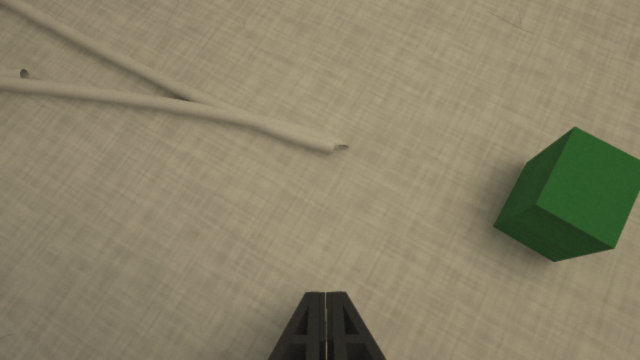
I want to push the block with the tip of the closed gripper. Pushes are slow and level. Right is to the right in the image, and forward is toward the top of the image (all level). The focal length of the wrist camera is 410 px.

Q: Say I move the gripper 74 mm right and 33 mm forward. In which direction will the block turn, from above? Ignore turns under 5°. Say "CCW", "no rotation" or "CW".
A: CW
